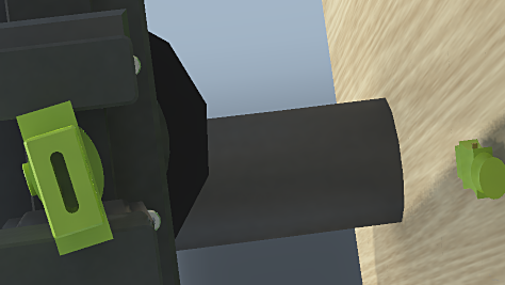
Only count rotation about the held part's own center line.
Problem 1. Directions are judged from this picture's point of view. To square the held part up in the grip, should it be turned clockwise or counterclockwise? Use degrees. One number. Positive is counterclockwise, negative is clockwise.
-10
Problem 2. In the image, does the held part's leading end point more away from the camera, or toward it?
Toward
